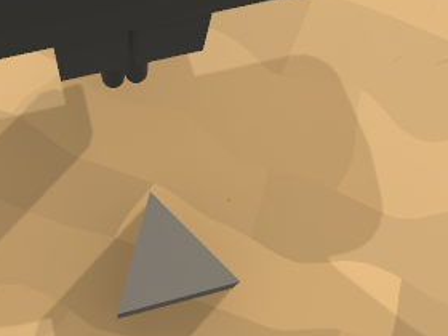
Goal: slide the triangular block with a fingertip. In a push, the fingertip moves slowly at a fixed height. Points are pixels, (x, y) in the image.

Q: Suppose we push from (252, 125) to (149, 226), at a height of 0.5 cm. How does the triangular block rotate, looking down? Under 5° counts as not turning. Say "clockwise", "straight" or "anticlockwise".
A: anticlockwise
